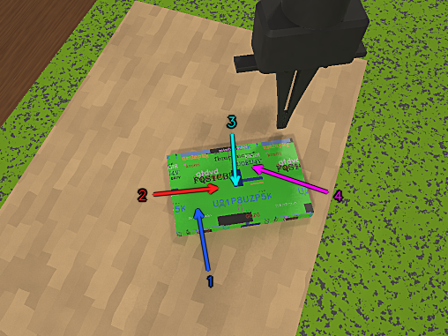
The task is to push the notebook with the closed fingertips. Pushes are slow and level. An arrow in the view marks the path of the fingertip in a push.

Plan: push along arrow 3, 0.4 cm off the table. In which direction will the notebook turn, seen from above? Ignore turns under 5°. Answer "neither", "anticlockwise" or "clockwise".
neither
